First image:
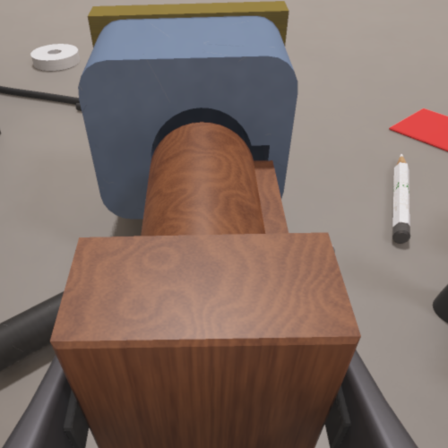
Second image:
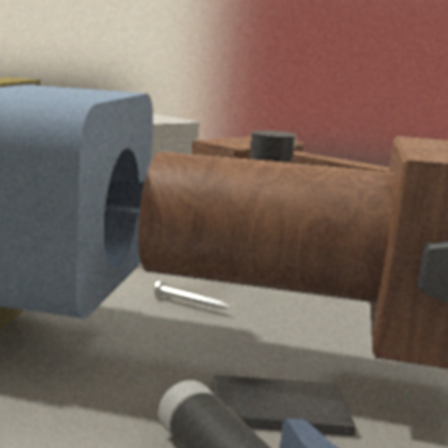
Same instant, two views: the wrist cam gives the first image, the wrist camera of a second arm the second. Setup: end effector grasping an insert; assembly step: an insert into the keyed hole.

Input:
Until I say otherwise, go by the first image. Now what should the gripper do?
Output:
It's lined up and straight, so push it straight in.
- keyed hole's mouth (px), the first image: (201, 159)
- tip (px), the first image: (202, 174)
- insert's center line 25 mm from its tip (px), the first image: (202, 212)
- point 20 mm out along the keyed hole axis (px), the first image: (202, 186)
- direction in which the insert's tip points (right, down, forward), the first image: [0.00, -0.76, 0.65]
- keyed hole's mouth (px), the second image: (122, 208)
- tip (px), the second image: (154, 212)
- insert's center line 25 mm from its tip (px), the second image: (228, 220)
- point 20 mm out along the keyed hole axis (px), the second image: (179, 215)
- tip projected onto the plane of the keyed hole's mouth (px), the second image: (122, 208)
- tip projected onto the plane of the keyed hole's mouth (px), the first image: (201, 160)
